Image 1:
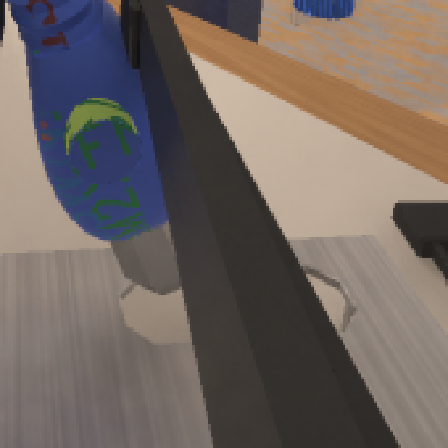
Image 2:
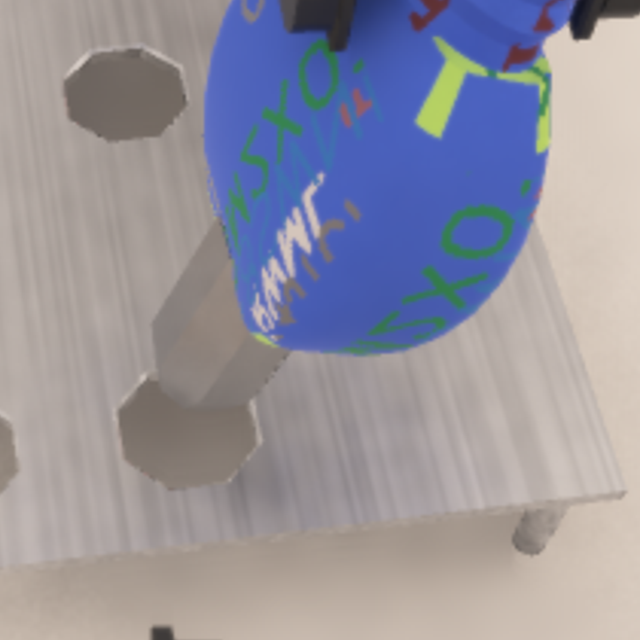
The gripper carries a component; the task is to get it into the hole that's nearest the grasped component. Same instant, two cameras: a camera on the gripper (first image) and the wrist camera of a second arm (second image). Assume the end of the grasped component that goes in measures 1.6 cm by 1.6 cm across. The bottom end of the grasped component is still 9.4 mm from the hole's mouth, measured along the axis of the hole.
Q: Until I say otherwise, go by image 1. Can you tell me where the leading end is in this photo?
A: (166, 273)

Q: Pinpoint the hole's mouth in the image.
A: (164, 305)

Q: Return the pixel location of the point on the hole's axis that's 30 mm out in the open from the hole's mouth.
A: (172, 187)

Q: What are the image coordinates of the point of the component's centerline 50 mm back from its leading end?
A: (88, 84)

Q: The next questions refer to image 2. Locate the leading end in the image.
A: (191, 380)

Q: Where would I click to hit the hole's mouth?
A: (187, 424)

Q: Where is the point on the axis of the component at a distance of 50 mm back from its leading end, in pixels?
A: (383, 101)

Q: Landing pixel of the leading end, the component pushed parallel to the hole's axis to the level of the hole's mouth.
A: (188, 417)

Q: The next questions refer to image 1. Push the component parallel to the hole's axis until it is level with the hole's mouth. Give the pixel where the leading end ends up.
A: (163, 309)

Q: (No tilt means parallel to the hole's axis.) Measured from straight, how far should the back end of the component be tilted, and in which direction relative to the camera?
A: 8°, away from the camera

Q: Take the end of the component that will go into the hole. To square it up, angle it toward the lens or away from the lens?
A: Toward the lens

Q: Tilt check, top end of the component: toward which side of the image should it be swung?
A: Right

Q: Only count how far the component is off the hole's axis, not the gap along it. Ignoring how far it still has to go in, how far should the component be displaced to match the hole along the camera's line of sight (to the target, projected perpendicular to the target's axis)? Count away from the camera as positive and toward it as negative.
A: +1.2 mm

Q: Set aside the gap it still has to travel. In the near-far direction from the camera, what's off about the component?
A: It's too near the camera.

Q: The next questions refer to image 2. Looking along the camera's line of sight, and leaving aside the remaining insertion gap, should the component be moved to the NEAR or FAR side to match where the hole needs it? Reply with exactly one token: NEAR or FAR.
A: NEAR

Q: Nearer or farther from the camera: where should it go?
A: nearer
